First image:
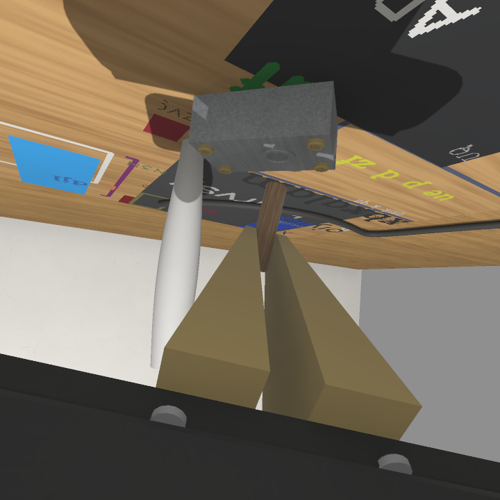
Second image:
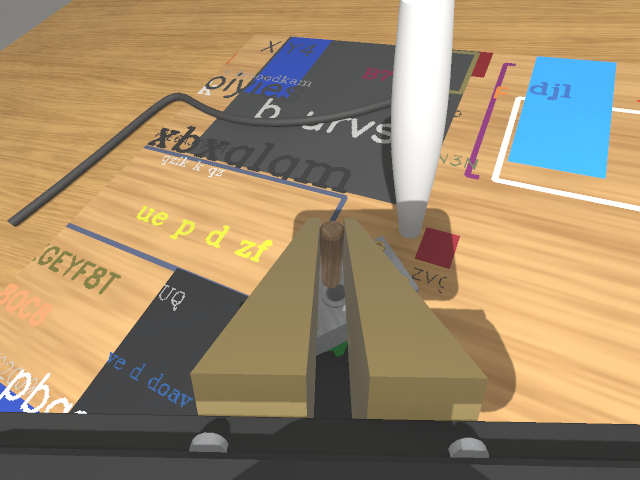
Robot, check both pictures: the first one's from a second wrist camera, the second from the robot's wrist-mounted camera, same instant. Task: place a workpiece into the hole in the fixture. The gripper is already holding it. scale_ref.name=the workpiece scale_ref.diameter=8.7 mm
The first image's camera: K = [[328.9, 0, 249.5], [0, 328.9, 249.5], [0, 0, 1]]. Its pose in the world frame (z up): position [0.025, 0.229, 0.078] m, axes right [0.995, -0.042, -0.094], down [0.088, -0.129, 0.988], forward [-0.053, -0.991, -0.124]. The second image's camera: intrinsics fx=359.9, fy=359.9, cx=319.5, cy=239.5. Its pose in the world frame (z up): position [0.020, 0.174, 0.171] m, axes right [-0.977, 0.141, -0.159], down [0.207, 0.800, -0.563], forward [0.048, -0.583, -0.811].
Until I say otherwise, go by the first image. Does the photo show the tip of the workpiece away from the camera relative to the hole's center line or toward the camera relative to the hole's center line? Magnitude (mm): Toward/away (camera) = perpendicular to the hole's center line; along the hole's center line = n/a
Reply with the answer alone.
0.4 mm away
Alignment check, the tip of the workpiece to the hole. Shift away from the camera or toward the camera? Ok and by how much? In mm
0.4 mm toward
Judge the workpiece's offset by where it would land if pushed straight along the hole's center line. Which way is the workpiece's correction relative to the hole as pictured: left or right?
Left
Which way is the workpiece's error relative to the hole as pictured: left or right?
Right
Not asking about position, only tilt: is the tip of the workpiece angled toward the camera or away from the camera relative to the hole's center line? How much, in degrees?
1° away
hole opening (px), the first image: (277, 158)
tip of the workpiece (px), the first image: (277, 184)
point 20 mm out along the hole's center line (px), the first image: (273, 204)
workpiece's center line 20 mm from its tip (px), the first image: (265, 230)
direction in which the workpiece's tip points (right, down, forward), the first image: [0.24, -0.96, 0.13]
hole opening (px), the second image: (336, 291)
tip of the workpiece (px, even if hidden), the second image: (330, 279)
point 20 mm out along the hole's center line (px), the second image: (330, 270)
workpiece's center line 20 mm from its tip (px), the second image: (331, 254)
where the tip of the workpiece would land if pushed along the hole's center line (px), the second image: (334, 291)
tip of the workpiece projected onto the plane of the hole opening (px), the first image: (279, 158)
